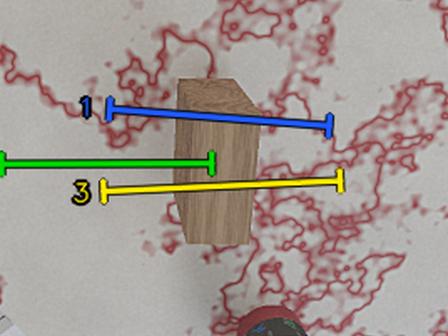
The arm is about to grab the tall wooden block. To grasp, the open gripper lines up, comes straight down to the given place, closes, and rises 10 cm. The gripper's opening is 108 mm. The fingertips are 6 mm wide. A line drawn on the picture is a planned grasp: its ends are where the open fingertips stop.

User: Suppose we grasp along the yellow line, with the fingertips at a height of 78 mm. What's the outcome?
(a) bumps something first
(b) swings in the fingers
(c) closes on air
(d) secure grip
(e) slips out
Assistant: c
